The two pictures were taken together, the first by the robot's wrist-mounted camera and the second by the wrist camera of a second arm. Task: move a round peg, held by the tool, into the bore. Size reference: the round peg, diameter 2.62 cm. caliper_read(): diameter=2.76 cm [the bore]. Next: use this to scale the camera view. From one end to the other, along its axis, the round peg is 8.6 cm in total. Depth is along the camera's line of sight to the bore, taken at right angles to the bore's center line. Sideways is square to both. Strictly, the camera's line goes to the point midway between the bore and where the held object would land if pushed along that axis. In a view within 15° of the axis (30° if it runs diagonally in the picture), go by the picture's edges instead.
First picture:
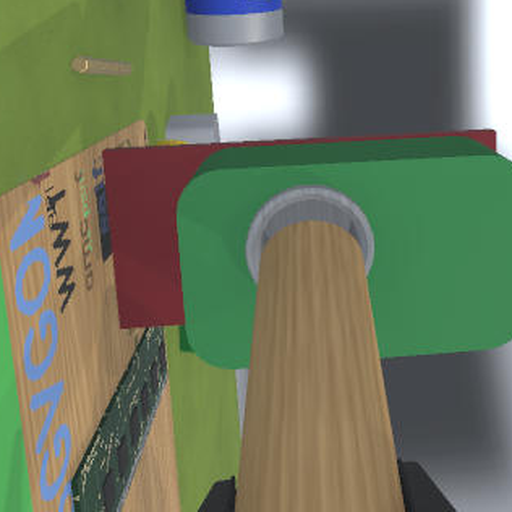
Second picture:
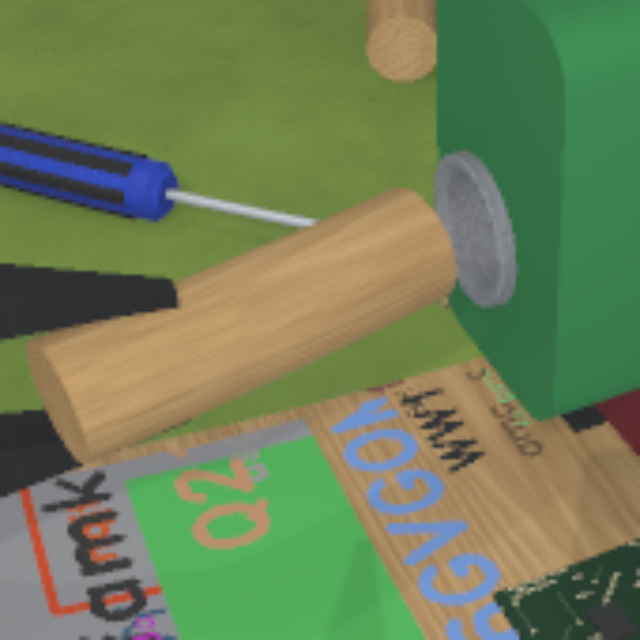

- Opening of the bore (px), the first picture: (310, 250)
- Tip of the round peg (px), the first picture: (311, 264)
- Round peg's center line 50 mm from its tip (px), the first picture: (317, 440)
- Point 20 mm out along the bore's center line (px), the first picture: (313, 281)
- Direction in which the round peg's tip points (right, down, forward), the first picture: [-0.06, -0.40, 0.92]
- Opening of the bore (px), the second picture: (465, 231)
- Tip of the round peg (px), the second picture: (418, 242)
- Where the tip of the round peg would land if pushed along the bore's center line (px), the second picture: (464, 230)
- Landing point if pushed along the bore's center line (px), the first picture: (310, 249)

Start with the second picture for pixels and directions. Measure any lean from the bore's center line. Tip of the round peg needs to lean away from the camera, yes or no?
No

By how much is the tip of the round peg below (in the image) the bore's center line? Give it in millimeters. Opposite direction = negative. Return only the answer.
-0.3

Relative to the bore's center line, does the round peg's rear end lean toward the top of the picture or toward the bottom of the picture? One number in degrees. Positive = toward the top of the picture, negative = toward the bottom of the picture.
-10

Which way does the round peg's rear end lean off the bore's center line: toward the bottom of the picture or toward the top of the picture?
Down

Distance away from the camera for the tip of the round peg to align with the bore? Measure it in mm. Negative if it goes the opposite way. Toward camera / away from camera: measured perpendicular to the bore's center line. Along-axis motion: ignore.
-0.3

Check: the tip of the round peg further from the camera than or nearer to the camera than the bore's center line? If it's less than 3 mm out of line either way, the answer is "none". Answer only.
none
